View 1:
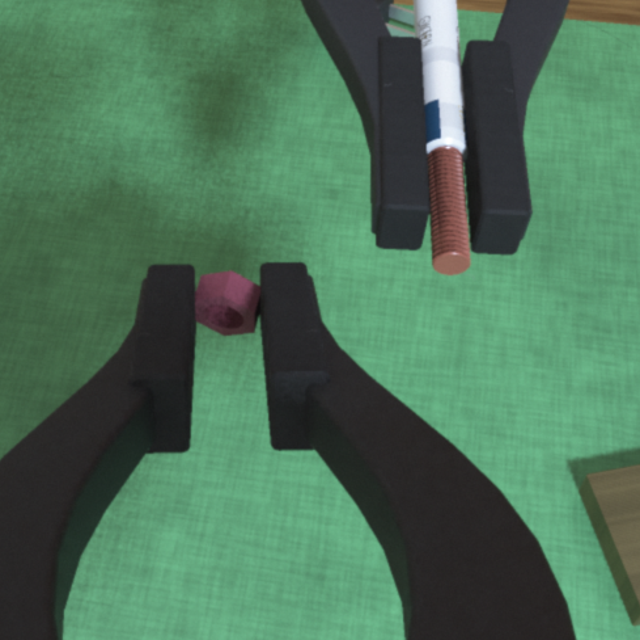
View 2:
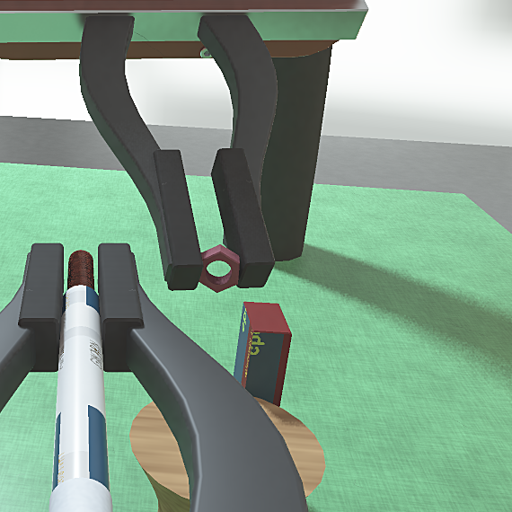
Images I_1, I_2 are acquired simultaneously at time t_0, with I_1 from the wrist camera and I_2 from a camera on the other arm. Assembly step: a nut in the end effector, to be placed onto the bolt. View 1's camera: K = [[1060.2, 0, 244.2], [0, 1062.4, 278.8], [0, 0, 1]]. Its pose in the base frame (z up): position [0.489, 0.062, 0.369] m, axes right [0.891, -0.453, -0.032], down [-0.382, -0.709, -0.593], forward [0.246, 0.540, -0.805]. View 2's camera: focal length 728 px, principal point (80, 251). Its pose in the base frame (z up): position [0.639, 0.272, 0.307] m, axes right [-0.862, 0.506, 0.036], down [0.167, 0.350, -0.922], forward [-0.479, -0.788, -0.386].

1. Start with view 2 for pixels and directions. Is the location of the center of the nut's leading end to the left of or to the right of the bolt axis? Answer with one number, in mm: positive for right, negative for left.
31
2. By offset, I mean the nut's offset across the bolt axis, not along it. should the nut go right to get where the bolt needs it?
no
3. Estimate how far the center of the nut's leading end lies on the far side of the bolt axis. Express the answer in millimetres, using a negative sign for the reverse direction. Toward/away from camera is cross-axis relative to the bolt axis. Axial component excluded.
13
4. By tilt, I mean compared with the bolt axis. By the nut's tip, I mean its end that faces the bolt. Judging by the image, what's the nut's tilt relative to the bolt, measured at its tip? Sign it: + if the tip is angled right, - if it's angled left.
-10°
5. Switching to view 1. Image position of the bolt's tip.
(451, 264)
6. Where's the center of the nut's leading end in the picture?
(232, 290)
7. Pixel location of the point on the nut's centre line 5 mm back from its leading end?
(224, 316)
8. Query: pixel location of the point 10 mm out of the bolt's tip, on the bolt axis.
(455, 319)
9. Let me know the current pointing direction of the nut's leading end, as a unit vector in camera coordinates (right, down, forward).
[0.24, -0.79, 0.56]
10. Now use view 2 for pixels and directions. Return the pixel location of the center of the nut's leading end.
(218, 272)
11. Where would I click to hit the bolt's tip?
(80, 260)
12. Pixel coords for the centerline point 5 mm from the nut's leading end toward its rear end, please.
(218, 265)
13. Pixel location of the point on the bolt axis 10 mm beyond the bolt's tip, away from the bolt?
(80, 245)
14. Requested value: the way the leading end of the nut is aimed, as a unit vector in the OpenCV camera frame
[-0.18, 0.36, -0.91]
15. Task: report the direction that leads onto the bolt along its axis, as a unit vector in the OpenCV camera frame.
[0.00, 0.37, -0.93]
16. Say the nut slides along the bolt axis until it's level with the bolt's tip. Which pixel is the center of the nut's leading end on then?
(221, 278)
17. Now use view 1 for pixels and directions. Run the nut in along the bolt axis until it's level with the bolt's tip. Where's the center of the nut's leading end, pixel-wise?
(233, 271)
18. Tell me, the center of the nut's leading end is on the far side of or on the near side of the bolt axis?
far side
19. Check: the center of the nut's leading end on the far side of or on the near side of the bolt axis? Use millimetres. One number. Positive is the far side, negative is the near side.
2
